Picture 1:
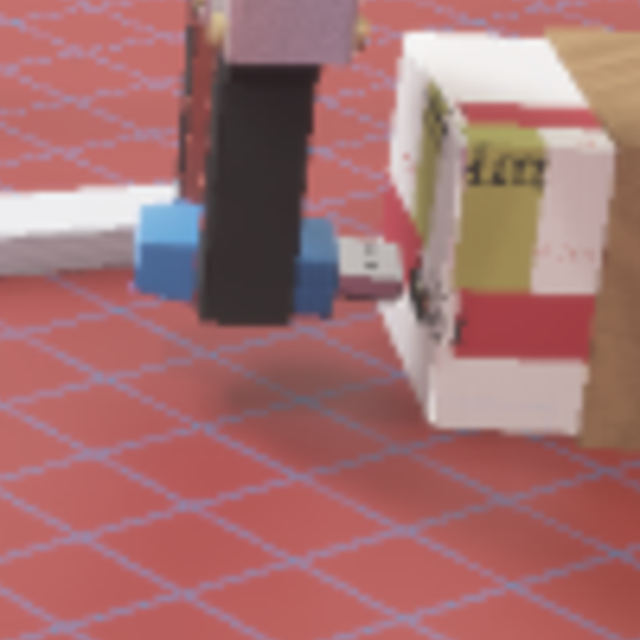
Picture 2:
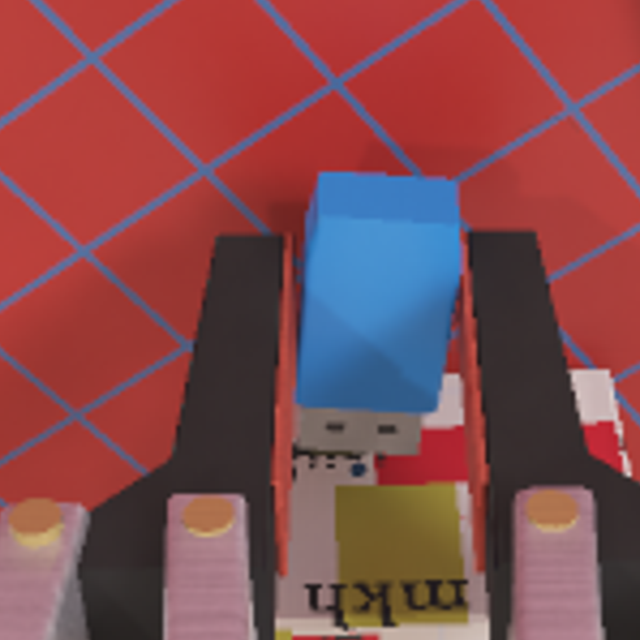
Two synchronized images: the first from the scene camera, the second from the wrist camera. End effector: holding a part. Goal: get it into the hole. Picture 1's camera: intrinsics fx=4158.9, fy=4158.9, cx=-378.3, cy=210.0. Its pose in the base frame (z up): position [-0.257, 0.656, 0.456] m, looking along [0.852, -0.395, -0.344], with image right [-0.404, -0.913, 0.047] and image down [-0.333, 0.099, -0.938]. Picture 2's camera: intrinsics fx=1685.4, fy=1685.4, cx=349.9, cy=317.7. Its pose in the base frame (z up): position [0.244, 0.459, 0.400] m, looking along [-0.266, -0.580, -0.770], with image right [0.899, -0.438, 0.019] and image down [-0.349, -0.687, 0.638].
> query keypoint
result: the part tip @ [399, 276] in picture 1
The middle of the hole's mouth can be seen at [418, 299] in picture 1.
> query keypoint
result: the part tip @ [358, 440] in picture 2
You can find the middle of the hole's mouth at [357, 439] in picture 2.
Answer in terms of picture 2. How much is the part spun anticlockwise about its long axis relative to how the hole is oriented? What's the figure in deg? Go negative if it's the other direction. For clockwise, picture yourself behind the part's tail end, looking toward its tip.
-1.2
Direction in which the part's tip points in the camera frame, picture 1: [0.99, 0.11, -0.09]
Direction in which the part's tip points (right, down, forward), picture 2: [-0.08, 0.75, 0.66]
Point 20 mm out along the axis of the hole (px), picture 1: [273, 292]
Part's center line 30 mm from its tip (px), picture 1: [181, 251]

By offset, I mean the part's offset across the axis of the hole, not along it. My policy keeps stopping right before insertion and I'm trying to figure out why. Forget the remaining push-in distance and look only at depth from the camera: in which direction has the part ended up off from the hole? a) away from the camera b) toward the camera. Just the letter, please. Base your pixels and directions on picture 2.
b
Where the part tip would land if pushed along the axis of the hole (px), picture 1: [420, 278]

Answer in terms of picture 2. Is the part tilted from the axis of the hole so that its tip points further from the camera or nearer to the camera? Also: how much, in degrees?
Further, 1.8°
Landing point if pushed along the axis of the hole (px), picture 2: [358, 458]
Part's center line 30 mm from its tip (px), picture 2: [382, 244]

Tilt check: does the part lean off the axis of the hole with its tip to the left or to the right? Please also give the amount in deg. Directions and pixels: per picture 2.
Left, 6.1°
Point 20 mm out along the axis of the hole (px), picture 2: [353, 312]
